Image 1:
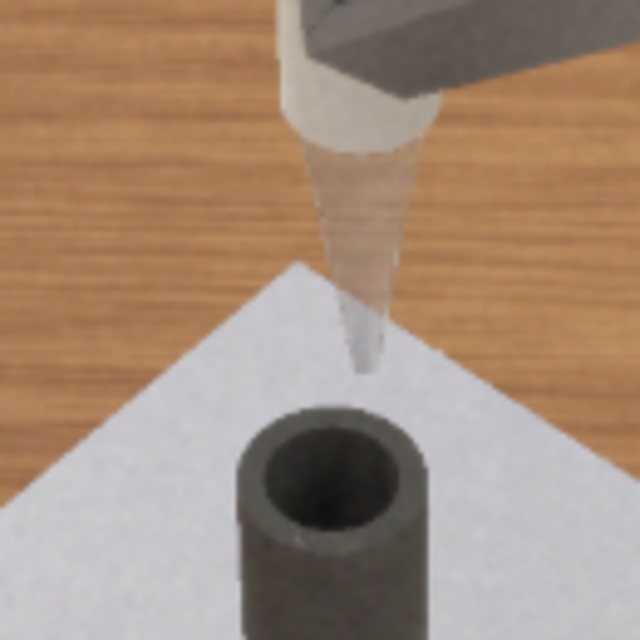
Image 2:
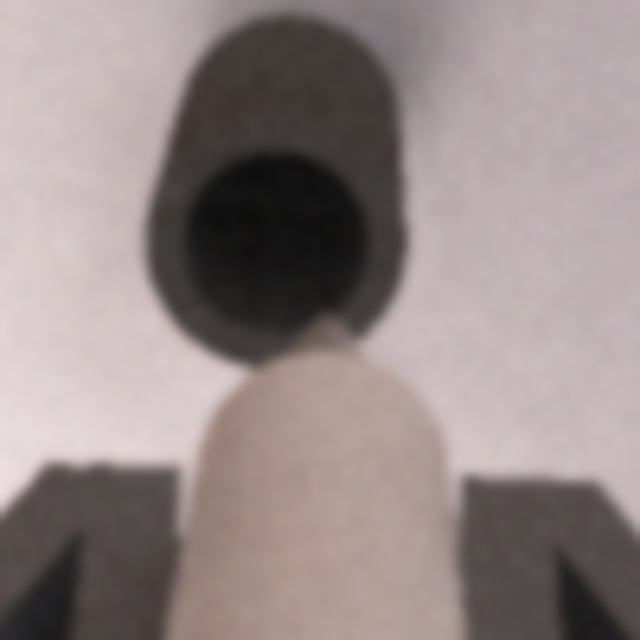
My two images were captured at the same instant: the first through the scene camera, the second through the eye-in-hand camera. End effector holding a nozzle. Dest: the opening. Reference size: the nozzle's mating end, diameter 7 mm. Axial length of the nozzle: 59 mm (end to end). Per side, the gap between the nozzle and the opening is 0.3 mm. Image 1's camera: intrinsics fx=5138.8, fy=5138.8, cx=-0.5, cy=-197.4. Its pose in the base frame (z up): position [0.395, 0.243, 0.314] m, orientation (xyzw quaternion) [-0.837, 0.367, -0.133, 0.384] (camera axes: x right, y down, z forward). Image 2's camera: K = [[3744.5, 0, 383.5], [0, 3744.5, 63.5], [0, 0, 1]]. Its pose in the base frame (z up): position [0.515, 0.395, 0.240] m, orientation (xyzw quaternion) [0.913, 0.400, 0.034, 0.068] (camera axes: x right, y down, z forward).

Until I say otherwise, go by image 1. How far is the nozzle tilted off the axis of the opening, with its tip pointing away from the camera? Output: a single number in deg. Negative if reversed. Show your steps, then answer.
If it were straight, the nozzle would be seen about 42° from end-on
It's seen about 42° from end-on
Its tail end leans 42 - 42 = 0°
So: 0

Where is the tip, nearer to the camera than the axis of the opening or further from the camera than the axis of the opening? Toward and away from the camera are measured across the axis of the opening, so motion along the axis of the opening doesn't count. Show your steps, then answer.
Tip at [365, 365], opening at [331, 478]
Gap along the axis ≈ 6.9 mm
Pushed straight in, it lands at [367, 446]
Its miss has a component of 31.9 px further from the camera
Scale that way ≈ 13.52 px/mm
Offset = 31.9 / 13.52 = 2.4 mm
So: Further
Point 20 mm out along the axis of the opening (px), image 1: [325, 237]
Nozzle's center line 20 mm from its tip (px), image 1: [361, 115]
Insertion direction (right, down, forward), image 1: [0.06, 0.74, 0.67]
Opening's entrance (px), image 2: [276, 242]
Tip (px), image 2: [327, 333]
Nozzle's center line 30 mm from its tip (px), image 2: [319, 546]
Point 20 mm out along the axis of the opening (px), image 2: [263, 353]
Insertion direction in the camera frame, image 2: [-0.01, -0.15, 0.99]
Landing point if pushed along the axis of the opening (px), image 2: [328, 296]

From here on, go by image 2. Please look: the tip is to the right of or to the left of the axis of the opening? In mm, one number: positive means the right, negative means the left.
+2.2

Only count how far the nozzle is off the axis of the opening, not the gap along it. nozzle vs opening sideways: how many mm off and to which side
2.2 mm, right
